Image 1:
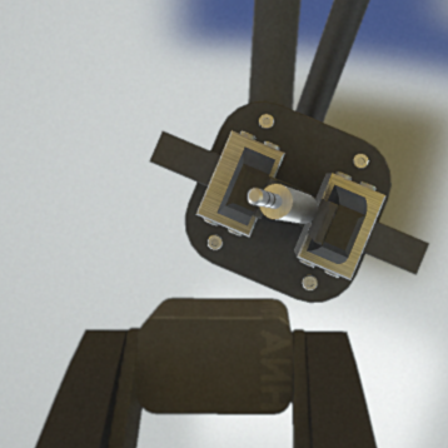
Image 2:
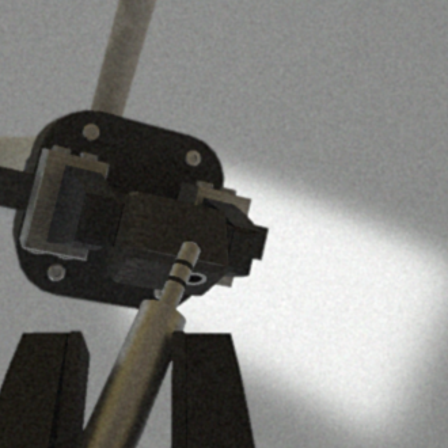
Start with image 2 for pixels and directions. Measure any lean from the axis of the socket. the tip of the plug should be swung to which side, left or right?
left
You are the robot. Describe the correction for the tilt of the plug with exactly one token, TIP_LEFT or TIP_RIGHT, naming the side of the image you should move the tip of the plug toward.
TIP_LEFT
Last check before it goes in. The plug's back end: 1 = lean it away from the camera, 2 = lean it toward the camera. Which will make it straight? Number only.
1
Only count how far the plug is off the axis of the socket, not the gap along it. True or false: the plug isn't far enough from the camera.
True
